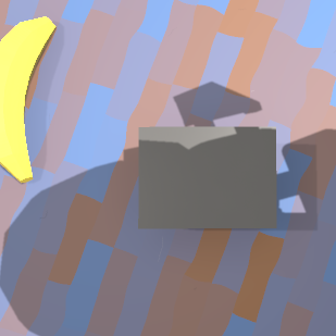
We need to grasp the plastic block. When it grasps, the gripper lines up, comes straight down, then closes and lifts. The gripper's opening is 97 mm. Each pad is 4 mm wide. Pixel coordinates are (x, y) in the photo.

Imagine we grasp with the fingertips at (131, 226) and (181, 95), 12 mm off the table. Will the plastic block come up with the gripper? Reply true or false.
false
